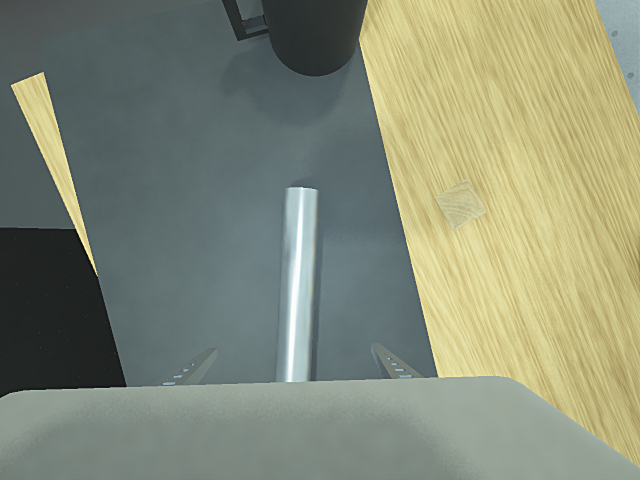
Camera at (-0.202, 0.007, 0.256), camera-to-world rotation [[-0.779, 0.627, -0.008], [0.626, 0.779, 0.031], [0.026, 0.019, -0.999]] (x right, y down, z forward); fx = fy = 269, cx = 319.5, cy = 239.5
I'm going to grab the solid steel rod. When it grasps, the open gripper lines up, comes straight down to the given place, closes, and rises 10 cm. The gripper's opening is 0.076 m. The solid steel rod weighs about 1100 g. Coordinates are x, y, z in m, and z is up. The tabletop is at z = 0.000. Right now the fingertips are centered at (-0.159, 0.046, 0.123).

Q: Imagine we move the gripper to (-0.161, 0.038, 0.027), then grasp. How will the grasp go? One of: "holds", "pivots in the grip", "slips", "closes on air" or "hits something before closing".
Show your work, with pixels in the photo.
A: Open fingertips: (253, 293) and (342, 291)
Their height above the table: 0.027 m
Way in: clear.
The fingers overlap it by 0.005 m from their tips.
They meet a corner or a slope.
That's too steep for friction to hold.
Answer: slips

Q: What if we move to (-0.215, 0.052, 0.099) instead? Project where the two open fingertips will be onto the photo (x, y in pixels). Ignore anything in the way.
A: (313, 282) and (441, 279)
